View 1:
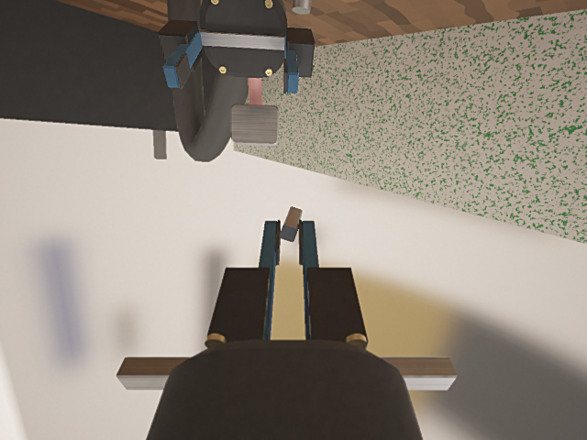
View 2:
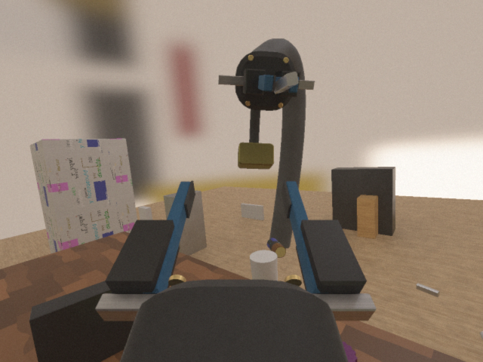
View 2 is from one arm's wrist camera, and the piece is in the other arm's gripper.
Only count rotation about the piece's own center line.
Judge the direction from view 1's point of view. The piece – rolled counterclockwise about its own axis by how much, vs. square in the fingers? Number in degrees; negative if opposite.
-18
